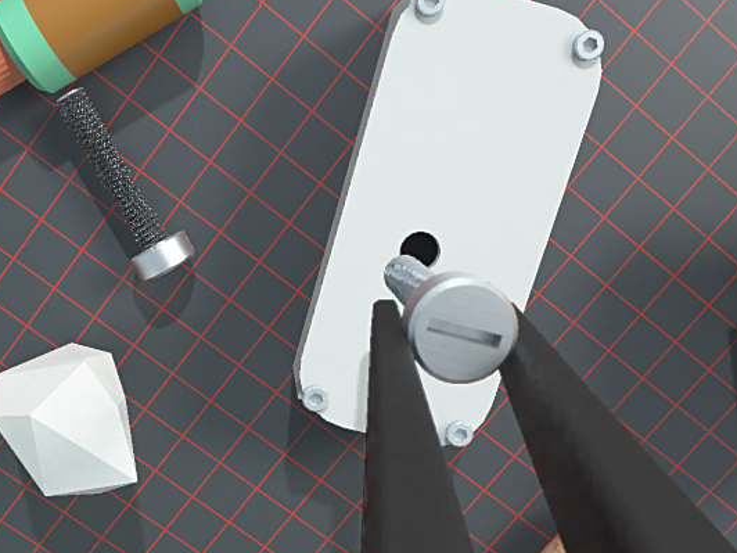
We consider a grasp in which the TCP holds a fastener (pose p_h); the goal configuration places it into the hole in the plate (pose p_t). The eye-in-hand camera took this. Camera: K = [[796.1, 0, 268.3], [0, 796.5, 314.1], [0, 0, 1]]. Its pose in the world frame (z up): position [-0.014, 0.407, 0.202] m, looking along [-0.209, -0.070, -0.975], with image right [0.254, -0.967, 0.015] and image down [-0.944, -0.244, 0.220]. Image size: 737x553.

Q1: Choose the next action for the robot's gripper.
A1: Move the fastener 7.5 mm to the right and 1.4 mm toward the top of the picture. Then guide it straight in.

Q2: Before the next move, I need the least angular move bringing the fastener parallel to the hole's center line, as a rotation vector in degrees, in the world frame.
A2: [0, 0, 0]

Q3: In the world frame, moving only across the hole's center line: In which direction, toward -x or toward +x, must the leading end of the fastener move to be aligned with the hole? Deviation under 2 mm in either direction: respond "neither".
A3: +x

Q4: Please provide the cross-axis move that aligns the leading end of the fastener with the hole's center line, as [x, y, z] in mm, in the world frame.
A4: [3.2, -6.9, 0.0]

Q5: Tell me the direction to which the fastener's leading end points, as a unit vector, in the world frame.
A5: [0.00, 0.00, -1.00]
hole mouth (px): (419, 251)
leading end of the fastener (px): (402, 274)
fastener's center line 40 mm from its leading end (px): (452, 321)
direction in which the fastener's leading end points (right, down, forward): [-0.01, -0.22, 0.98]
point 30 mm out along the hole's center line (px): (452, 275)
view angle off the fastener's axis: 14 deg
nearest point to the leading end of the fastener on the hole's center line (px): (441, 267)
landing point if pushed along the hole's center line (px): (385, 258)
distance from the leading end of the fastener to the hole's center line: 7.6 mm
